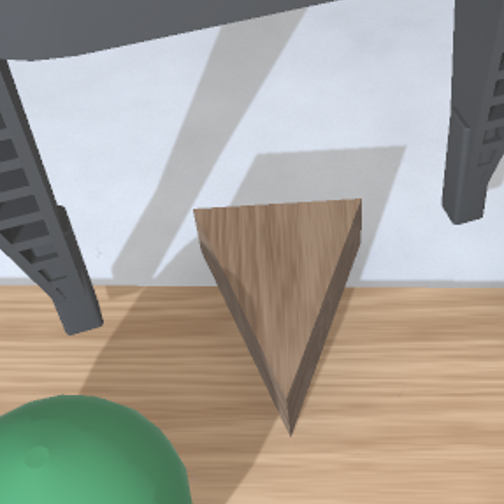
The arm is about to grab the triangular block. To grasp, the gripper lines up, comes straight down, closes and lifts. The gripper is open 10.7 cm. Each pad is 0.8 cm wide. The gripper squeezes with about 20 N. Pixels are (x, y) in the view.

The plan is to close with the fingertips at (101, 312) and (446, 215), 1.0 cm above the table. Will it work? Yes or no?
Yes
